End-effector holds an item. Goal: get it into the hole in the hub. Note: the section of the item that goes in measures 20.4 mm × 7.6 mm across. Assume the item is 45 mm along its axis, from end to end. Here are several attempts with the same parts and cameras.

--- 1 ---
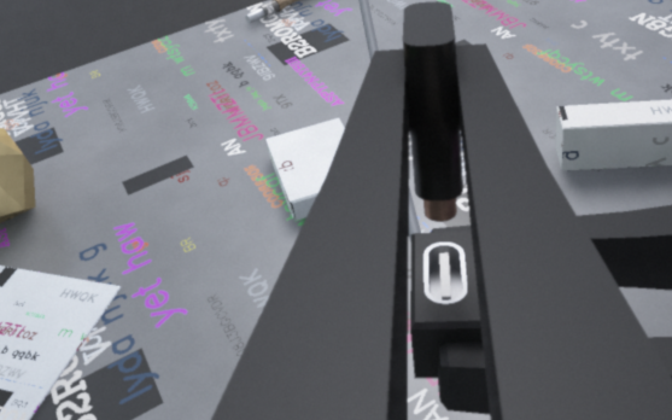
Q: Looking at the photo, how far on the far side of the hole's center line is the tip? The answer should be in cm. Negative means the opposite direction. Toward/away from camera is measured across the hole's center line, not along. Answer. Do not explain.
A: 0.00
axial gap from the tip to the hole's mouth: 2.19 cm

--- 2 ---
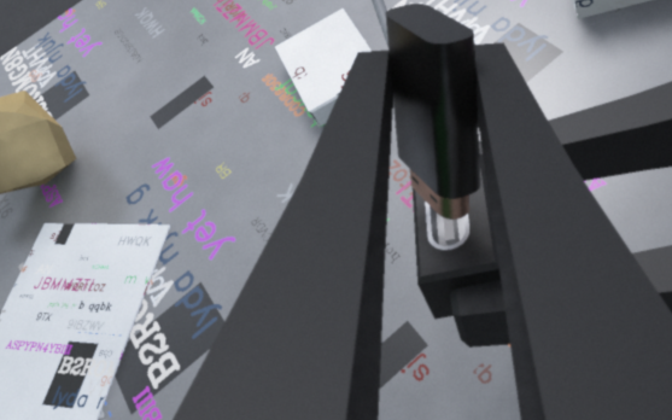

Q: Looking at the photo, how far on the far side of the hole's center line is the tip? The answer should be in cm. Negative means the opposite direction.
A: -0.17
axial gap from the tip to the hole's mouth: 0.73 cm

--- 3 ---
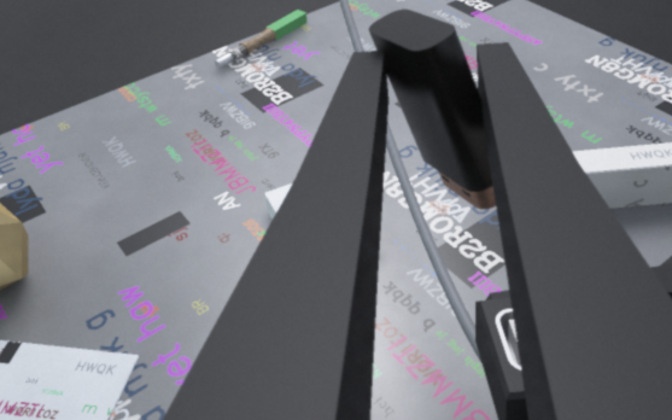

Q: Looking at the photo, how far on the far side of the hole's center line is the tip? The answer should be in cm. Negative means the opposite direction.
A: -0.64
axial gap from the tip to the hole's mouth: 5.06 cm

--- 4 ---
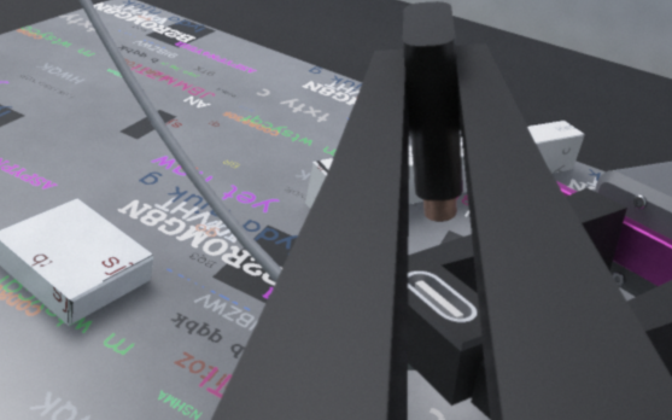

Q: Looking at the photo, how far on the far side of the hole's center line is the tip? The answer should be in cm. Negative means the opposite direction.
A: -0.45
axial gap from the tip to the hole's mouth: 2.87 cm

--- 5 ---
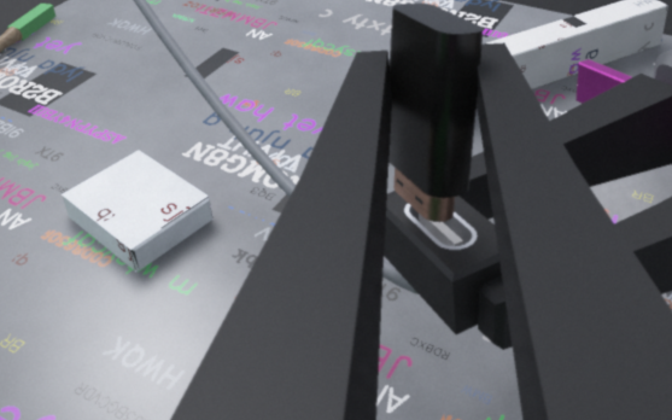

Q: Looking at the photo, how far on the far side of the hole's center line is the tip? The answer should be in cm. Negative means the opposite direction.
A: -0.22
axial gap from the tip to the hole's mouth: 0.76 cm

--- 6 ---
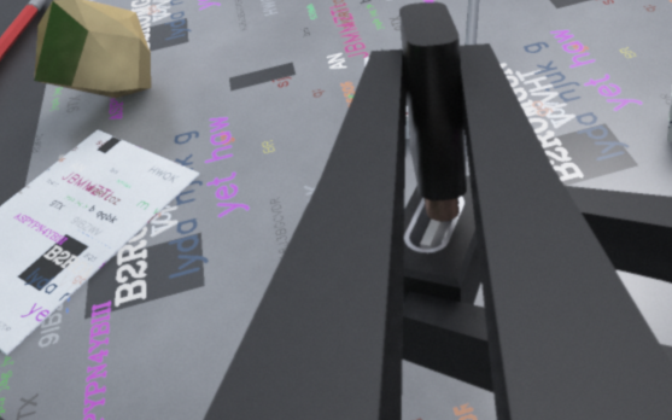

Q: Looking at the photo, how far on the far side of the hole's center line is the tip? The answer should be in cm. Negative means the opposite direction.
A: 0.43
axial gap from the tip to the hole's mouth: 0.31 cm
